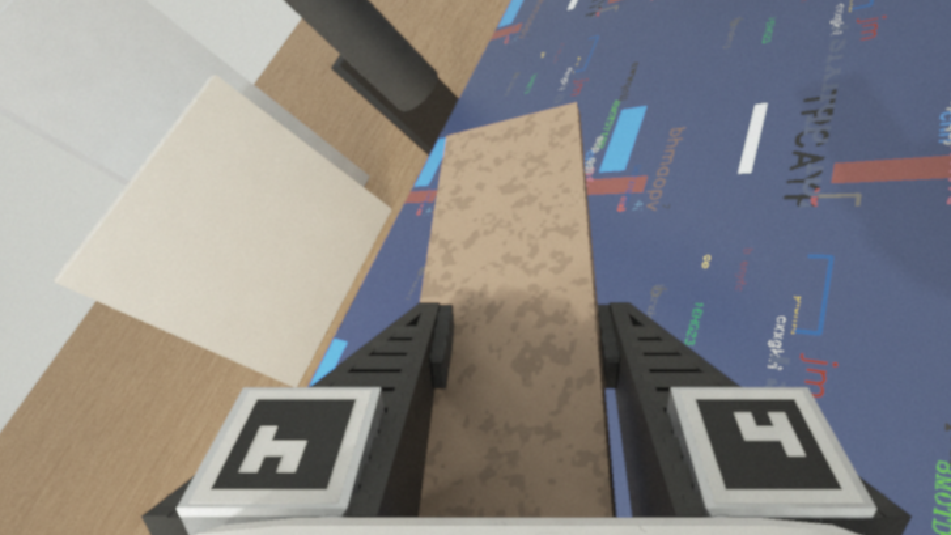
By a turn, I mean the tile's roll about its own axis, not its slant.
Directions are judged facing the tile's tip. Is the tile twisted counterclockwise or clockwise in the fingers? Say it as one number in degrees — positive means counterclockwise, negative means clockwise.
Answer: -18

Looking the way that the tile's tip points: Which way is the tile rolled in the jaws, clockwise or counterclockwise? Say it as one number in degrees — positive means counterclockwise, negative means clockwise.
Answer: 18

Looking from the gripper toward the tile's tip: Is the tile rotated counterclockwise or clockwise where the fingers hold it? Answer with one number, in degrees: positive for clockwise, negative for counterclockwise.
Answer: -18
